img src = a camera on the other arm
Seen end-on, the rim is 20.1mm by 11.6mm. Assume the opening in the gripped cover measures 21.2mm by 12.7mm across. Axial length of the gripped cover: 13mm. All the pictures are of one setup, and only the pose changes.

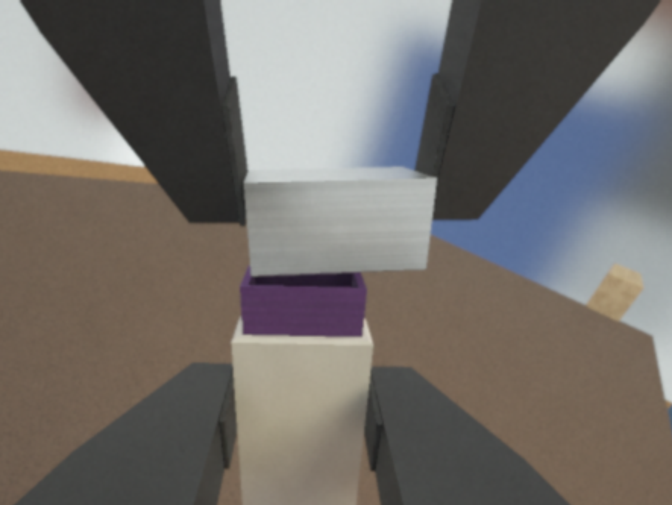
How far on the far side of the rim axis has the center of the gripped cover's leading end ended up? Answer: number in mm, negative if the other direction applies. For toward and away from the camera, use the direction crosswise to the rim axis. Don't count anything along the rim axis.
1
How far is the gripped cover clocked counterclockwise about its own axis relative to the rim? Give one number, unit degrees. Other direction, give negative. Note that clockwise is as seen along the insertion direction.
4
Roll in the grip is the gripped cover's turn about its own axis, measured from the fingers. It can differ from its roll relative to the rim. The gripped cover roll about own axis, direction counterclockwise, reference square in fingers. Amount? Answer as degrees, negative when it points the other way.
4
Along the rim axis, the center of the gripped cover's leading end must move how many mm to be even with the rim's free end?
3 mm

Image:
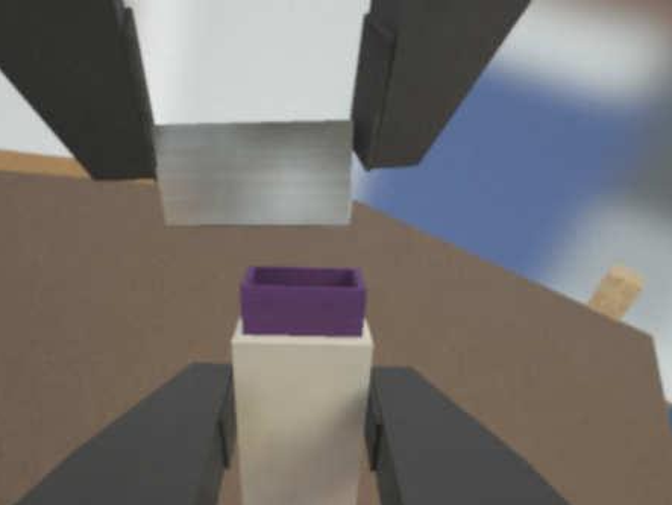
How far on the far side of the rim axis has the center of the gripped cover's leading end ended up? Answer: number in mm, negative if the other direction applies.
0
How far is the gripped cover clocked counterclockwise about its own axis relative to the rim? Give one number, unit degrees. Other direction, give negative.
-6
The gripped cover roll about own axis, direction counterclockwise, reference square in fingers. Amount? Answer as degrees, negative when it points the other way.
-19
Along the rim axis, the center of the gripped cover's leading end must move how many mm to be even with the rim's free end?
10 mm

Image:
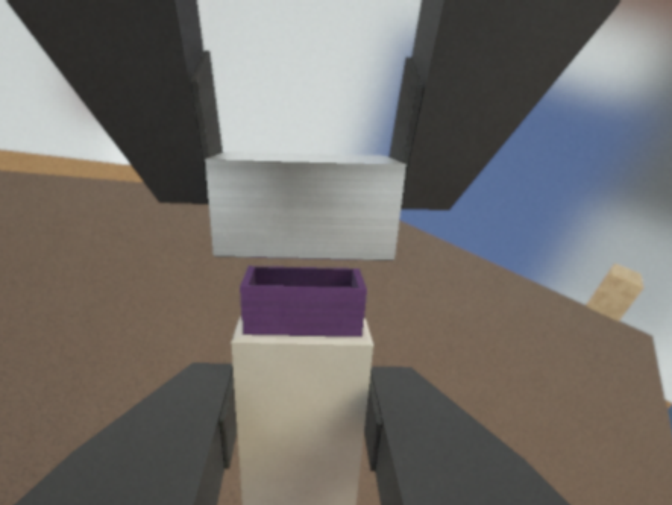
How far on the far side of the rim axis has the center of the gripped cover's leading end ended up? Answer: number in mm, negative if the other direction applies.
0
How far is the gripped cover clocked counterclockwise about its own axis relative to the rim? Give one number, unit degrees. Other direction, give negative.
0
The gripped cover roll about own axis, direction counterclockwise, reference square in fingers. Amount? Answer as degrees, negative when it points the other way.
0
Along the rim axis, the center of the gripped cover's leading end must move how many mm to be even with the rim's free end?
5 mm

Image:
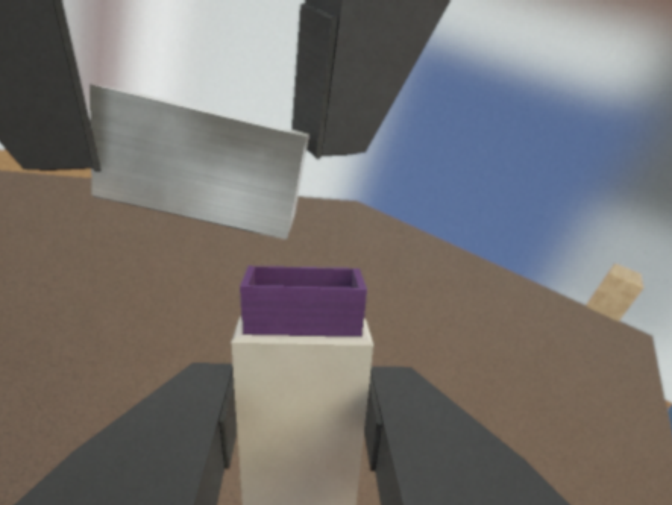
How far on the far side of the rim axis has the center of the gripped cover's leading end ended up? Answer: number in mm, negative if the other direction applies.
0
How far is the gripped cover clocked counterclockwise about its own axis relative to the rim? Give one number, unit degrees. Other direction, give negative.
-2
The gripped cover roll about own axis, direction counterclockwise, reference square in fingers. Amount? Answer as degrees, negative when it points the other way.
-26
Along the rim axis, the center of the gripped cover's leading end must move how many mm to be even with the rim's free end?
11 mm

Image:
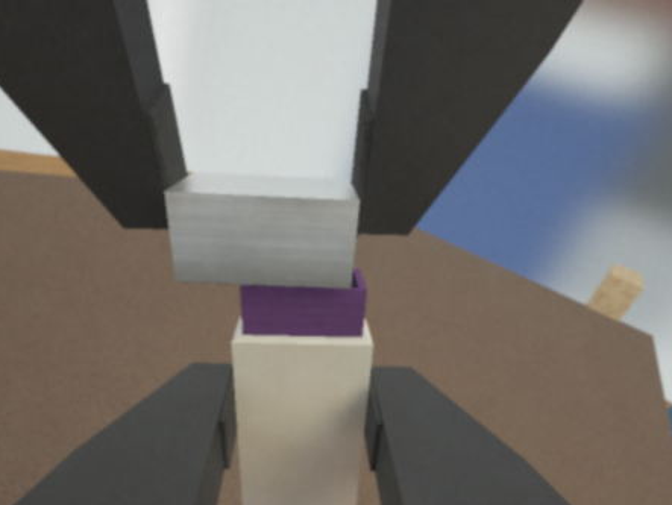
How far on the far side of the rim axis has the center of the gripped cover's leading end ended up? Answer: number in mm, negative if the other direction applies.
0
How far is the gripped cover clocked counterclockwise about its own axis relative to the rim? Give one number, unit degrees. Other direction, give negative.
0
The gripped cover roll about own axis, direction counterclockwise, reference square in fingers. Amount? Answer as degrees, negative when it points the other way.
0
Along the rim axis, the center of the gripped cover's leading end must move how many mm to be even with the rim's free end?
2 mm

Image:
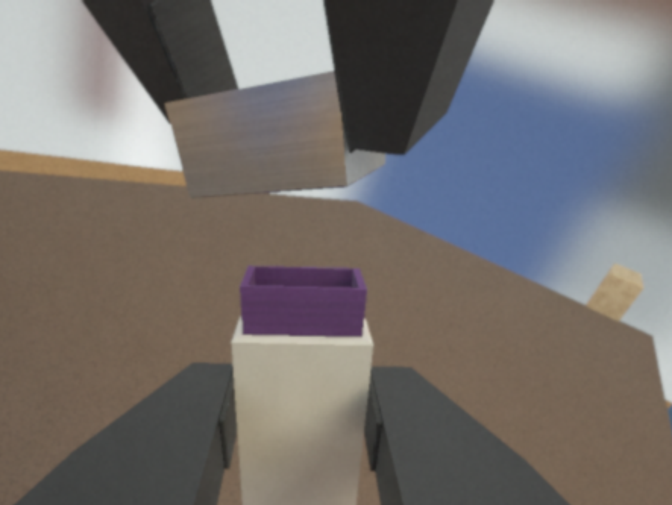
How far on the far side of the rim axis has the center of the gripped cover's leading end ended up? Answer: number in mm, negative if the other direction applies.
3
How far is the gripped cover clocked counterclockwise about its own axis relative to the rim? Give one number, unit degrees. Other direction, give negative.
-25
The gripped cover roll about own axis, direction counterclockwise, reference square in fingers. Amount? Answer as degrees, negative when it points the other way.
16
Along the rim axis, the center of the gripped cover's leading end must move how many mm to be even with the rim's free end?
15 mm
